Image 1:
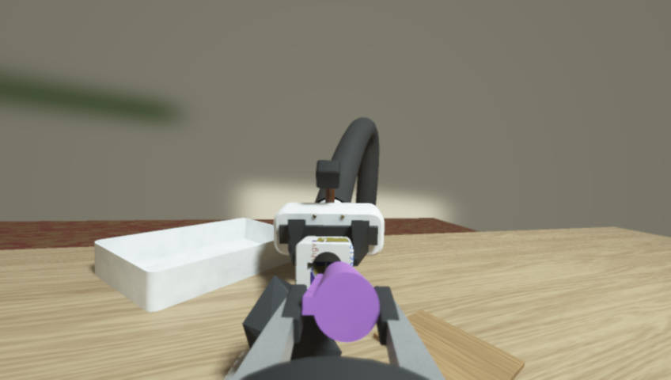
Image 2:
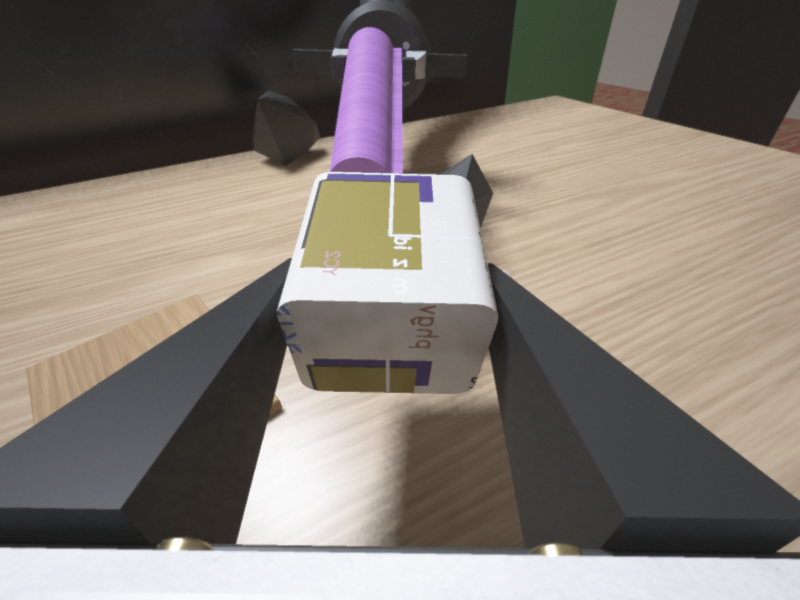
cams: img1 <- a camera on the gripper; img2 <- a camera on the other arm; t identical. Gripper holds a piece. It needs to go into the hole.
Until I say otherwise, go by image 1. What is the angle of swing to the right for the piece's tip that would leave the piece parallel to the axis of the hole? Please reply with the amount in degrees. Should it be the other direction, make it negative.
1

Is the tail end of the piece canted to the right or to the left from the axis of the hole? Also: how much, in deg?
Right, 1°

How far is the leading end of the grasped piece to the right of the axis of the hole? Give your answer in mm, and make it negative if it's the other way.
10.9

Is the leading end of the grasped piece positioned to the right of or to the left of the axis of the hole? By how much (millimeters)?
Right, 10.9 mm

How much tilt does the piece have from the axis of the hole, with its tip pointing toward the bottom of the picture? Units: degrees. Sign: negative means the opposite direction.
8

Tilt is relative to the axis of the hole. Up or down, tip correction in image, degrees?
Up 8°

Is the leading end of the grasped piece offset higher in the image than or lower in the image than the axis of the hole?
Lower

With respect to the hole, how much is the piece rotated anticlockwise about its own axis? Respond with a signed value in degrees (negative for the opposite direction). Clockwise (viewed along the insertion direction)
0

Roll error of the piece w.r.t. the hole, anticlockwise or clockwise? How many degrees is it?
0°
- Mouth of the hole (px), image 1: (327, 267)
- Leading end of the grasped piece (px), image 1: (340, 278)
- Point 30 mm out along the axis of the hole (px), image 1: (325, 275)
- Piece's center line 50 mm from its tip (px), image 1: (341, 287)
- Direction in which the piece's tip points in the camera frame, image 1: [0.01, 0.20, 0.98]
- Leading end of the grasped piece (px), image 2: (360, 184)
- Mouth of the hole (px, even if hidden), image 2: (384, 226)
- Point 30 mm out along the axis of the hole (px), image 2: (387, 179)
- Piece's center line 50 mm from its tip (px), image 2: (366, 114)
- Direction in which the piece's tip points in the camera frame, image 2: [0.00, 0.84, -0.54]
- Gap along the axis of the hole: 30.0 mm
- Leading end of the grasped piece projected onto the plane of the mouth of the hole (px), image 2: (353, 232)
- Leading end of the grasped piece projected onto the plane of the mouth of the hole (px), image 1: (339, 270)

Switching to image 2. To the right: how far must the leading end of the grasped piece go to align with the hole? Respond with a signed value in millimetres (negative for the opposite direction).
10.5

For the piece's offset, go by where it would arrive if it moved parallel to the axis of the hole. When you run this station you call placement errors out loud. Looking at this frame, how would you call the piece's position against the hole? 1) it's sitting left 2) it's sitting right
1

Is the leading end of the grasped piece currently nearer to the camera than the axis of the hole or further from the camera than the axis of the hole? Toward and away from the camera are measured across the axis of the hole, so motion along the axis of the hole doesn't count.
Further

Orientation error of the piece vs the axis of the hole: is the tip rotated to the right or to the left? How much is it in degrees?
Right, 2°

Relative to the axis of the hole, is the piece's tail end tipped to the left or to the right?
Left
